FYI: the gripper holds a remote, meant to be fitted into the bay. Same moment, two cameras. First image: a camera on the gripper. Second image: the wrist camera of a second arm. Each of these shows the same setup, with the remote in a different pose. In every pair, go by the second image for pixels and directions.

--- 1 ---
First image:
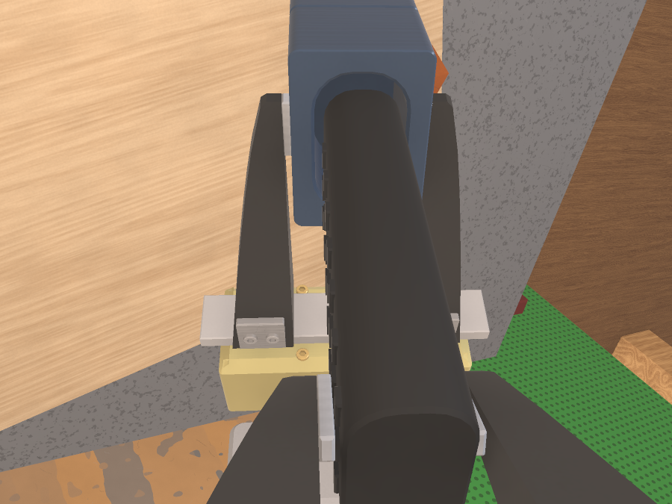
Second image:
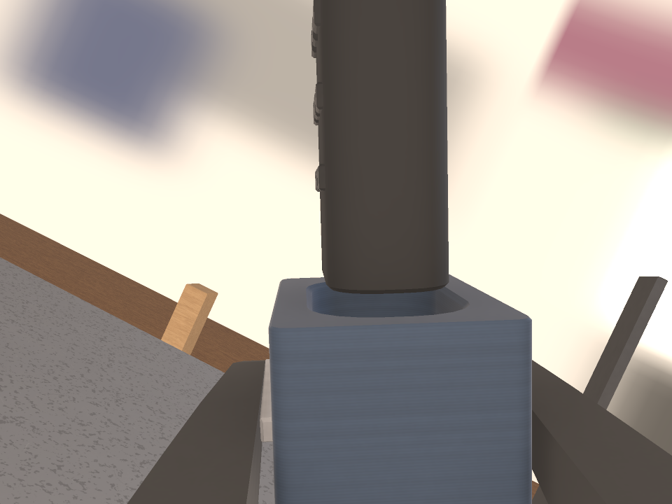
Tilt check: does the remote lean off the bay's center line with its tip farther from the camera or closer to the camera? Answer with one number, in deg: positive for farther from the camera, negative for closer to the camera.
0

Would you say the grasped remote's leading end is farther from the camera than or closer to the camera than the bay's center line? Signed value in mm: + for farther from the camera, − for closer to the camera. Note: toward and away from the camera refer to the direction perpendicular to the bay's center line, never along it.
0.0

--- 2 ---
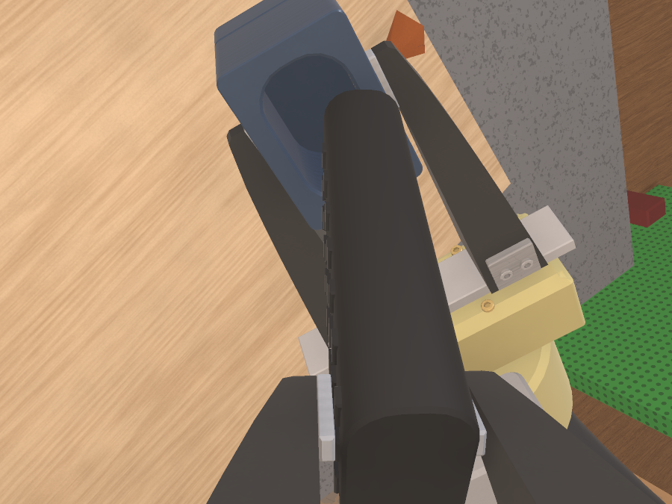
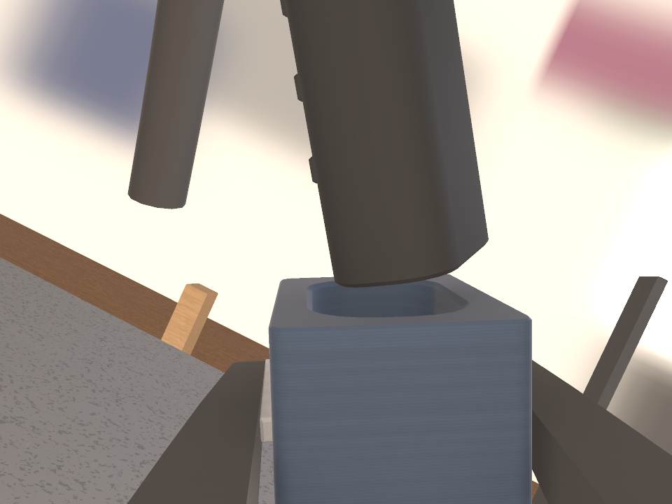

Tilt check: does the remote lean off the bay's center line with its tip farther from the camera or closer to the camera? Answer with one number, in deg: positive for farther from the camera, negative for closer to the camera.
3

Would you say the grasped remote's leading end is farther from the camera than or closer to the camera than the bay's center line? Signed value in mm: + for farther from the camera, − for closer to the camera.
-6.1

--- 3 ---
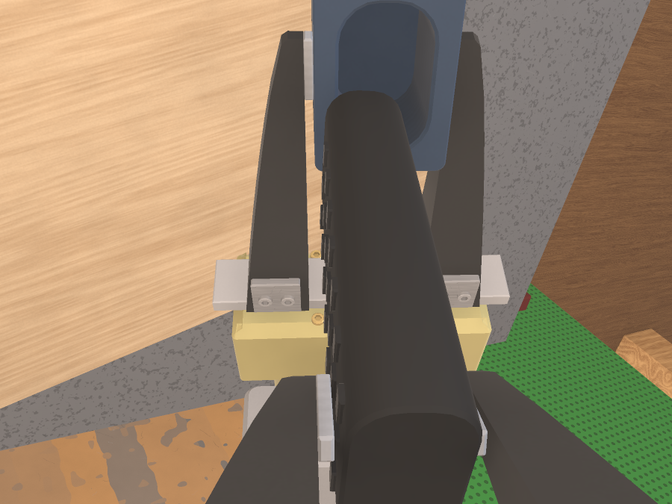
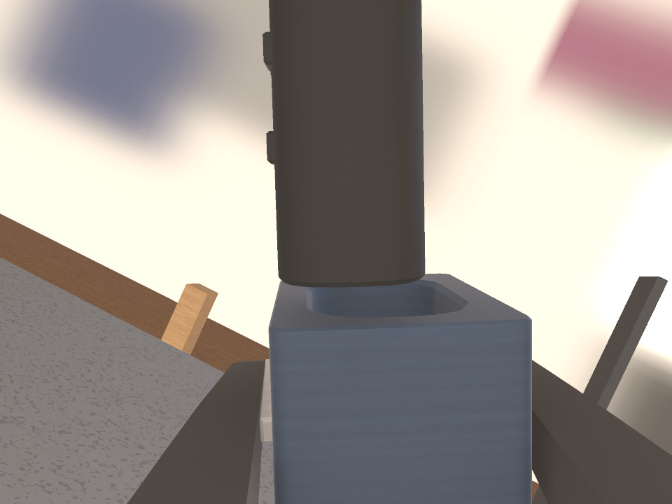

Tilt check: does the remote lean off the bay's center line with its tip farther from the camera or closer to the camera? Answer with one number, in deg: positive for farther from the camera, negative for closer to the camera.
0

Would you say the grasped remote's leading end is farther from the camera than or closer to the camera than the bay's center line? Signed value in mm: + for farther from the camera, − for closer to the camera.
-16.4

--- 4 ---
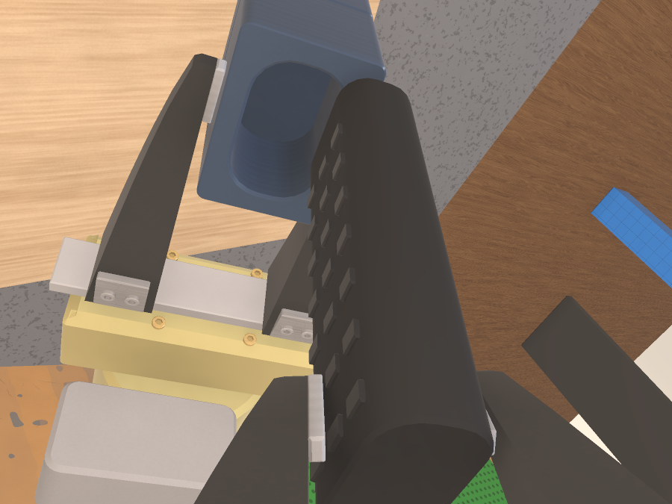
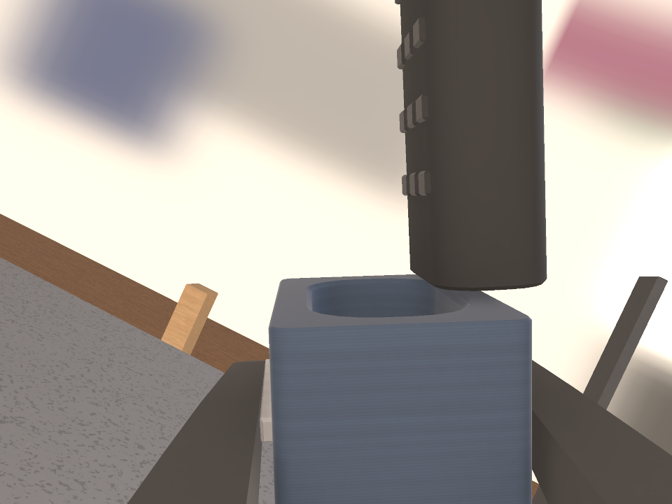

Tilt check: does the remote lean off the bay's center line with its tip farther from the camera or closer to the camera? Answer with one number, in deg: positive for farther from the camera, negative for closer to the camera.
0

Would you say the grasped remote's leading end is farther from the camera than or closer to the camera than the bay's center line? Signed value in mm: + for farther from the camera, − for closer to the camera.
8.9

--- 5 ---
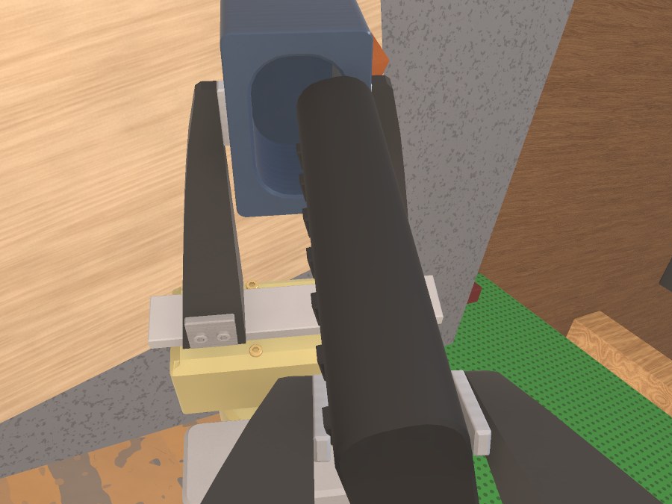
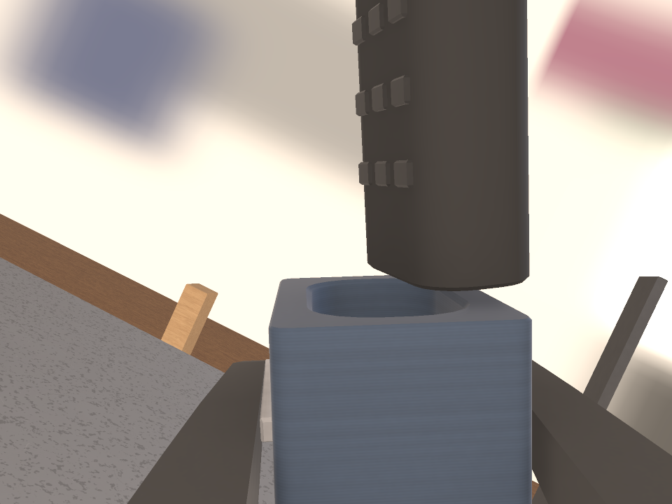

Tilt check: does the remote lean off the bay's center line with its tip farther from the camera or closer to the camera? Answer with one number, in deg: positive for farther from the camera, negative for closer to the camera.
3

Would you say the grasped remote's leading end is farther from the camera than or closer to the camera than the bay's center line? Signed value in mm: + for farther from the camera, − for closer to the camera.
1.2
